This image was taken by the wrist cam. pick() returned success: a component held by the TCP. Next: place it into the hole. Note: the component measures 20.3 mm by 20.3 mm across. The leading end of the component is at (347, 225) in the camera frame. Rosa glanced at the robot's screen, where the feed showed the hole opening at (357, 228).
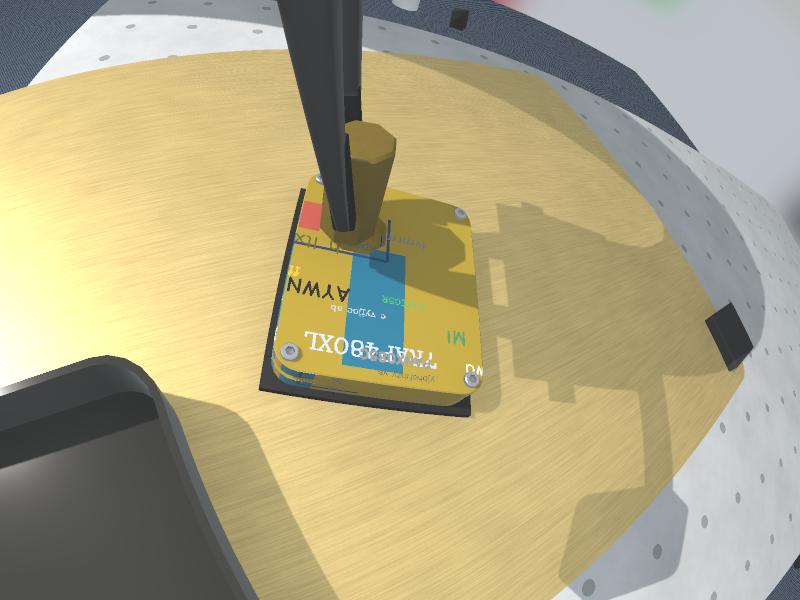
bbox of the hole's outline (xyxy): [326, 204, 386, 253]
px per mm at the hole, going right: 2.6
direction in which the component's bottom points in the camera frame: [-0.22, 0.50, 0.84]
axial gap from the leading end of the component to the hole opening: 2.2 mm
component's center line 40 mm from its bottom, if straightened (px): (377, 146)
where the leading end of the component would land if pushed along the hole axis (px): (346, 228)

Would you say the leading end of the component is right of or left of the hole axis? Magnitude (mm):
left, 3.9 mm

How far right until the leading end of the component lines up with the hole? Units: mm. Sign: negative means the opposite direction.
3.9

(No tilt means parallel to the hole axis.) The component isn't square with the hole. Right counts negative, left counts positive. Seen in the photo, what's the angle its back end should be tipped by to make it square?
-6.5°

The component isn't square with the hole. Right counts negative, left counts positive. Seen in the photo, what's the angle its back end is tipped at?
6.5°

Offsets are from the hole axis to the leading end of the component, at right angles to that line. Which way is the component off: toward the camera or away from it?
Toward the camera, 2.1 mm.
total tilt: 6.5°
